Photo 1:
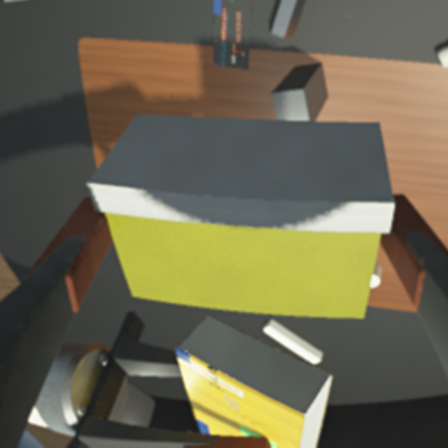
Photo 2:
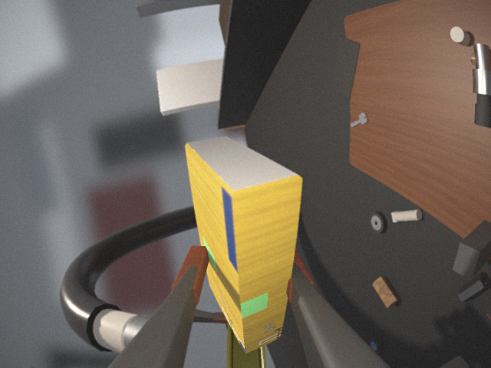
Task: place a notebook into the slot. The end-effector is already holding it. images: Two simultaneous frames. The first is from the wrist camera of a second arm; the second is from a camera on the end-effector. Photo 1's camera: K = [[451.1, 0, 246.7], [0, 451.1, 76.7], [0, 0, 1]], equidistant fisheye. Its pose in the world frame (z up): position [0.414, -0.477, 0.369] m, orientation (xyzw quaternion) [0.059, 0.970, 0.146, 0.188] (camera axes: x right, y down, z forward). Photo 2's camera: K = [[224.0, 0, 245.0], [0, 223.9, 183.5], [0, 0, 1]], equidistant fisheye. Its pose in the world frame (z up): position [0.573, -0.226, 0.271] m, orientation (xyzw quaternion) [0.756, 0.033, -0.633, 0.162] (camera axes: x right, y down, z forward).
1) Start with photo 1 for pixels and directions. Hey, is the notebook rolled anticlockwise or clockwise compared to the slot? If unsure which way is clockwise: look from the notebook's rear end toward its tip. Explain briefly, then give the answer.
Across its tip, its midline runs from (192, 330) to (317, 393)
Matched to the slot, that would run from (179, 352) to (326, 367)
So it's rolled about 24° anticlockwise
Answer: Anticlockwise

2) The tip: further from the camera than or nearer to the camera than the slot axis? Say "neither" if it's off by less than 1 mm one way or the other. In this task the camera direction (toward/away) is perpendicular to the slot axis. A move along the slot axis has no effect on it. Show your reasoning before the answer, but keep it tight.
Photo 1: tip at (251, 362), slot at (252, 271)
Photo 2: tip at (241, 311), slot at (245, 341)
Let g be the gap along the axis, d the offset away from photo 1's camera, and s the offset to the right in photo 1
s ≈ -2.6 mm
In photo 1 it looks 36.0 mm out along the axis: 0.65 g - 0.76 d - 0.01 s = 36.0
In photo 2 it looks -2.2 mm across the axis (right is positive): 0.98 d + 0.21 s = -2.2
Solving: g = 53.4 mm, d = -1.7 mm
Answer: Nearer

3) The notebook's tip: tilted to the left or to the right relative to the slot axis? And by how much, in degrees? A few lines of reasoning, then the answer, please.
Tip at (251, 362)
50 mm back along its center line: (254, 412)
If it were straight, that would be at (256, 410)
The difference has a component of 1.7 px to the left
At about 2.19 px/mm, that's 1.7 / 2.19 = 0.8 mm
Its rear end leans asin(0.8 / 50) = 1° that way, so its tip points to the right
Answer: 1° right

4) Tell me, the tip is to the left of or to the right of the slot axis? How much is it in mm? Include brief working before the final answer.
Tip at (251, 362), slot at (252, 271)
Gap along the axis ≈ 53.3 mm
Pushed straight in, it lands at (243, 276)
Its miss has a component of 9.0 px to the left
Scale that way ≈ 3.39 px/mm
Offset = 9.0 / 3.39 = 2.7 mm
Answer: 2.7 mm left

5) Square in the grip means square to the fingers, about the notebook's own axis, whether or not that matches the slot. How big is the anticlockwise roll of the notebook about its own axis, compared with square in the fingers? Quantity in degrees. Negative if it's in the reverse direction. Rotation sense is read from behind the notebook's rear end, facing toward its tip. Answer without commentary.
24
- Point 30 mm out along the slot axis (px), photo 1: (255, 326)
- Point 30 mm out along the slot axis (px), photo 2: (245, 325)
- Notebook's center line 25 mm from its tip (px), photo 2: (239, 288)
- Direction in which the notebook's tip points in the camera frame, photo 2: [0.03, 0.90, 0.43]
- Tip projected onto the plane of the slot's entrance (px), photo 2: (242, 344)
